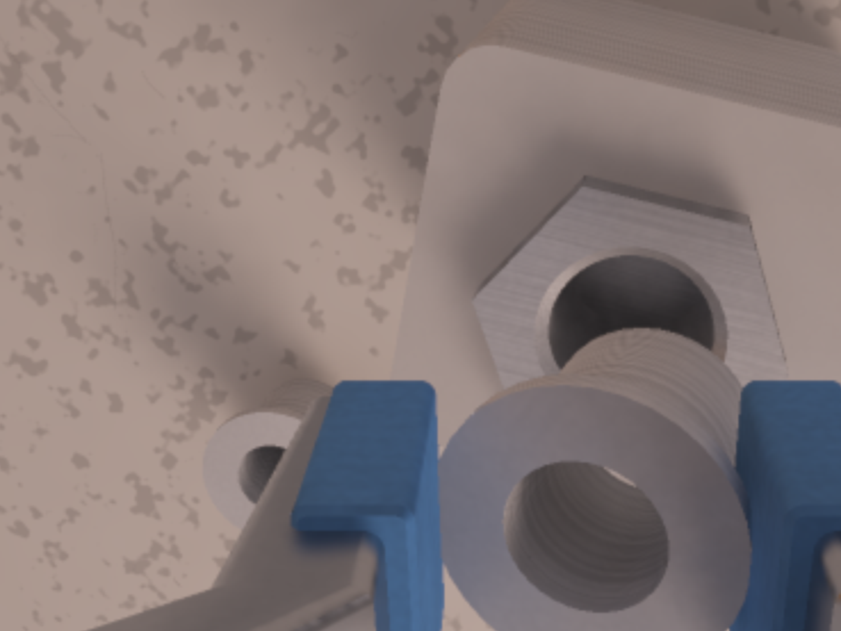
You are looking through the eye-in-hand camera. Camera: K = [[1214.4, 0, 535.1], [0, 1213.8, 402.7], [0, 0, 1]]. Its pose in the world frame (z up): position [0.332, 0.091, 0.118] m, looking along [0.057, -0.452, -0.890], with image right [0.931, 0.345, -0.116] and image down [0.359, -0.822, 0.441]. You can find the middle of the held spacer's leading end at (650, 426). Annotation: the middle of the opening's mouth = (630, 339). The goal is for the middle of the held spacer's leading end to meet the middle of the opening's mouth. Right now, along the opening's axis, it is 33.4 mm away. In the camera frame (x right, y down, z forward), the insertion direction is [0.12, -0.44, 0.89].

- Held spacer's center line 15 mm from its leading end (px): (600, 511)
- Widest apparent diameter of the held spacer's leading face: 210 px
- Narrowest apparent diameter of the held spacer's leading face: 181 px
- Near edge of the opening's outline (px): (637, 259)
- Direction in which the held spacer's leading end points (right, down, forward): [0.33, -0.41, 0.85]
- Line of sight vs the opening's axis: 23°
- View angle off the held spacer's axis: 30°

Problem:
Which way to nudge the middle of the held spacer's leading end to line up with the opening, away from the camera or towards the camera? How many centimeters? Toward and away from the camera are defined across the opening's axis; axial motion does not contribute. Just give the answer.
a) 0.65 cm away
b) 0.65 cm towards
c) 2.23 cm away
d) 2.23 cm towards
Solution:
a

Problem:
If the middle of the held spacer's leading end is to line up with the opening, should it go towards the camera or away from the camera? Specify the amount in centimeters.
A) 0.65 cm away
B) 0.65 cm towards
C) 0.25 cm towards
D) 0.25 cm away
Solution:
A

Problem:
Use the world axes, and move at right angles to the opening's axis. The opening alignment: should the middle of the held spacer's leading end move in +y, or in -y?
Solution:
-y

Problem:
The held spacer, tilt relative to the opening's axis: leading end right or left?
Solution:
Right

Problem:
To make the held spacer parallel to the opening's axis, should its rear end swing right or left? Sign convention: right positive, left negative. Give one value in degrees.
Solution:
13

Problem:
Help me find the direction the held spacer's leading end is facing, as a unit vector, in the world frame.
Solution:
[0.21, 0.07, -0.98]

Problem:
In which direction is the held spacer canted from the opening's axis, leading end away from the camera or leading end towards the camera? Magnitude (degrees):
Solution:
0°

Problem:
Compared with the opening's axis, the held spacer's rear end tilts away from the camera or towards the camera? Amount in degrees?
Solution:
0°

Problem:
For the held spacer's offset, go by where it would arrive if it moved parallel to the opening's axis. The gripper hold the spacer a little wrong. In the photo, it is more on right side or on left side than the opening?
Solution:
Right side

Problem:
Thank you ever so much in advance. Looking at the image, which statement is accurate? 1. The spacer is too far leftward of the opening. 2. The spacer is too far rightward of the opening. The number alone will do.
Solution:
2

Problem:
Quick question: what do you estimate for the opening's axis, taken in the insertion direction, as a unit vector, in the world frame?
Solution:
[0.00, 0.00, -1.00]
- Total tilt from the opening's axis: 13°
